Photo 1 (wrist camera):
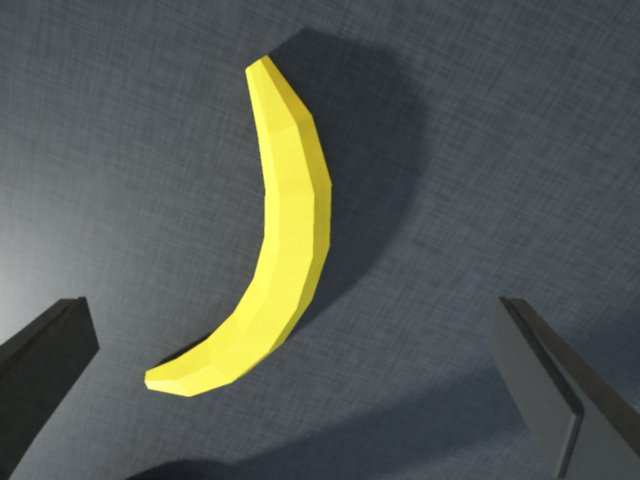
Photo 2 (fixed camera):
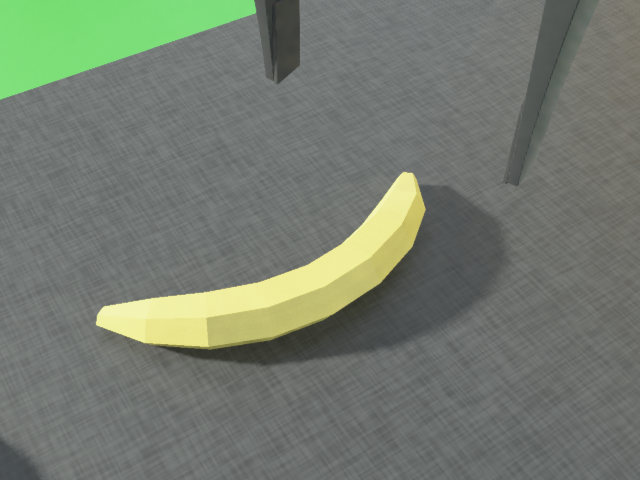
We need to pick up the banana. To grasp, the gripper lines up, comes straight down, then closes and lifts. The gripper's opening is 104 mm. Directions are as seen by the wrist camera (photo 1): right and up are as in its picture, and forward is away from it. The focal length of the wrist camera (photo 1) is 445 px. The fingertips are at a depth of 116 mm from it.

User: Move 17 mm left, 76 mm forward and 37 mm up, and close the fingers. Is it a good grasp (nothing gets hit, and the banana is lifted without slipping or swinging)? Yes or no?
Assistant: Yes
